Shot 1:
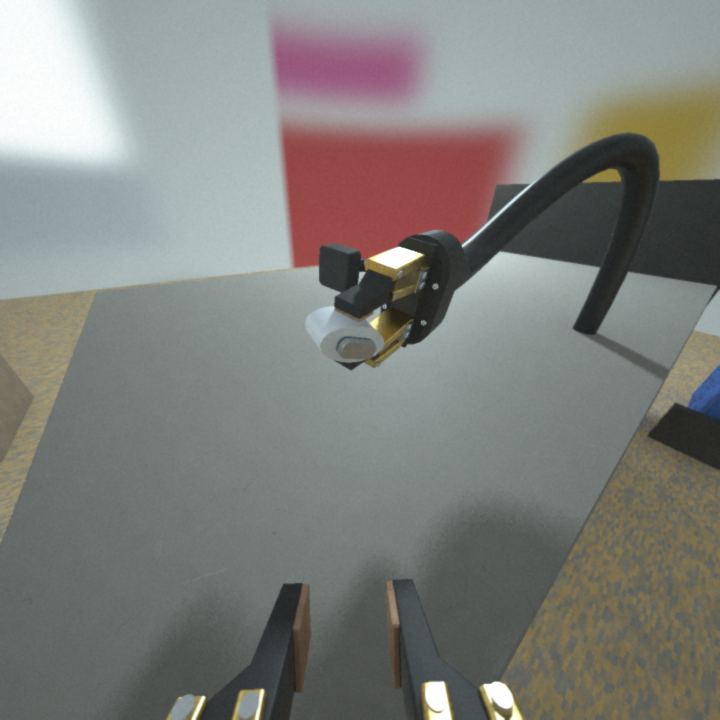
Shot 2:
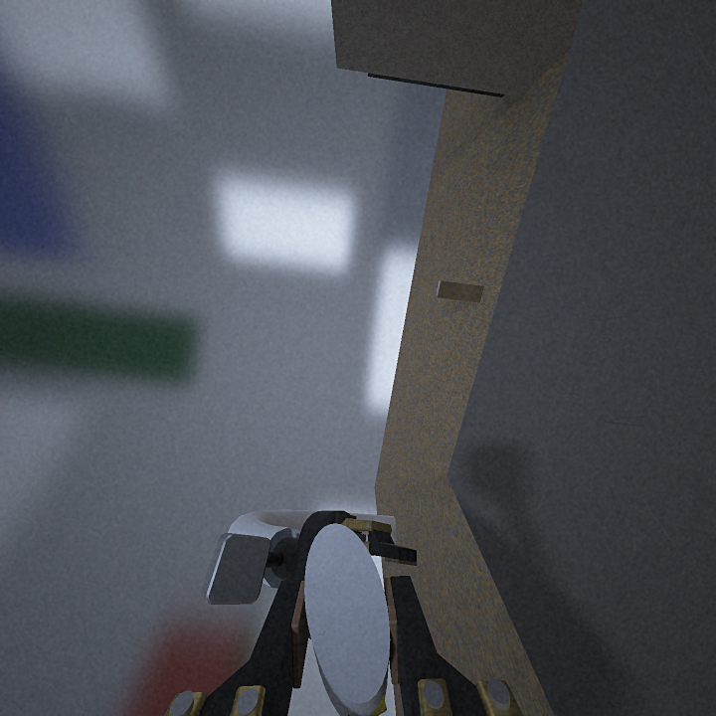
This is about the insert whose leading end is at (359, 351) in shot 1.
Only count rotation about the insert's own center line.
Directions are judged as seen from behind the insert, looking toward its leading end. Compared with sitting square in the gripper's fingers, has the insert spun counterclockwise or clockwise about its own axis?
Counterclockwise

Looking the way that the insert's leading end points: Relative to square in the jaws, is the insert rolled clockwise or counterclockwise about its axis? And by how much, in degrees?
Counterclockwise, 16°

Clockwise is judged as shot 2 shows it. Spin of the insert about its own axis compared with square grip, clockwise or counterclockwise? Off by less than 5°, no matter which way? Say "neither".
Counterclockwise

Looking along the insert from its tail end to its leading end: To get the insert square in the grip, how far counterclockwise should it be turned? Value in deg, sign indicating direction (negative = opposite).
-16
